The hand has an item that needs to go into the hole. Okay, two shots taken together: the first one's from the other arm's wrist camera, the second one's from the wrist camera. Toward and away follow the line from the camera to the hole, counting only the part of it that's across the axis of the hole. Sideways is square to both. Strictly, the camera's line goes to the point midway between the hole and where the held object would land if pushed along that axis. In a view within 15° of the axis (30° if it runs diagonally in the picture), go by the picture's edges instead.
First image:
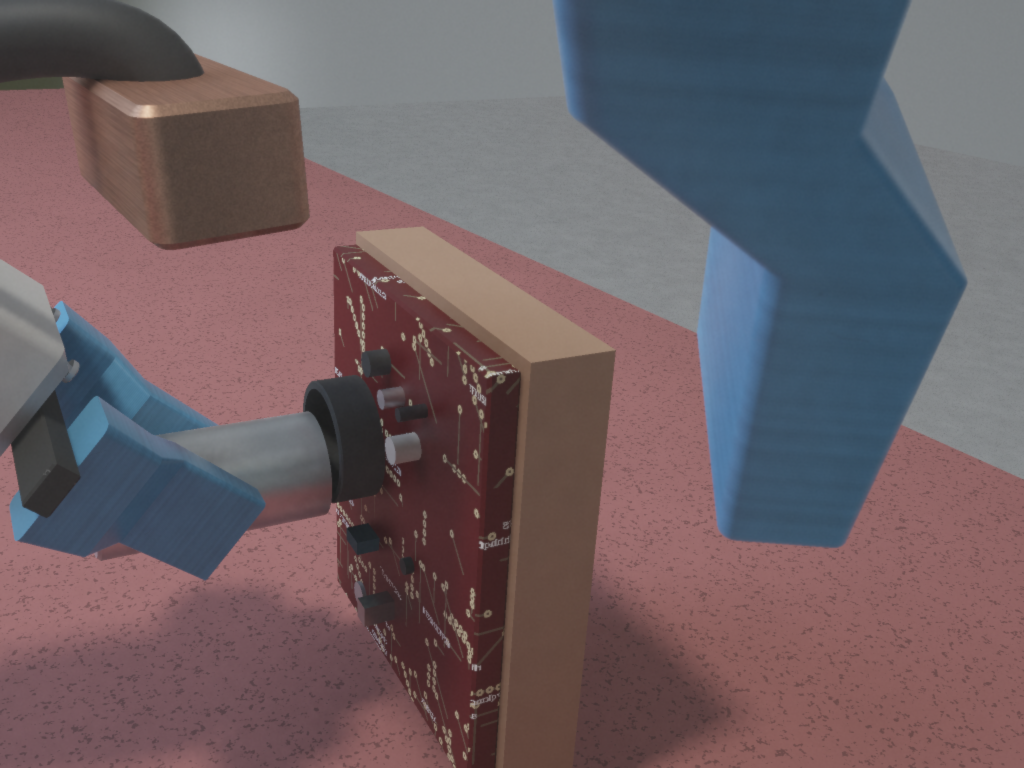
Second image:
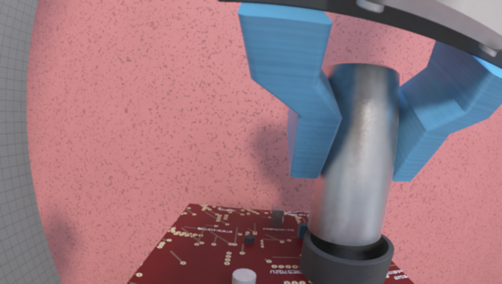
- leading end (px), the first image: [315, 463]
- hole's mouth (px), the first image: [321, 442]
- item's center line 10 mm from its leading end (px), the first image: [277, 470]
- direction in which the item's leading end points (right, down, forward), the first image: [0.88, -0.14, 0.45]
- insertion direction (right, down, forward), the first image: [0.88, -0.14, 0.45]
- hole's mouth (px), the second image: [349, 240]
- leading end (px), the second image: [344, 228]
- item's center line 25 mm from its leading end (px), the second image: [355, 161]
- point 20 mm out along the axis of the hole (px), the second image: [360, 184]
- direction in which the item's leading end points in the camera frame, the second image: [-0.07, 0.99, 0.07]
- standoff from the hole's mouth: 1.9 mm
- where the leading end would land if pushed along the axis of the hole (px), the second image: [343, 233]
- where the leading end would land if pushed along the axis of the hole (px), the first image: [322, 462]

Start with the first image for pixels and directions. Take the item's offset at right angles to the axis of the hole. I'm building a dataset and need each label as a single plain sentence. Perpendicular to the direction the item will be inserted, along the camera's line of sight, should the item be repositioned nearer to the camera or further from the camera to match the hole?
It should be repositioned nearer to the camera.

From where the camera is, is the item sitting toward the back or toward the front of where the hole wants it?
back

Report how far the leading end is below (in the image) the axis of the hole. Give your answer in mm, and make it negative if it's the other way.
5.1

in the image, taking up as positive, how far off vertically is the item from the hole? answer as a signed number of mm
-5.1 mm
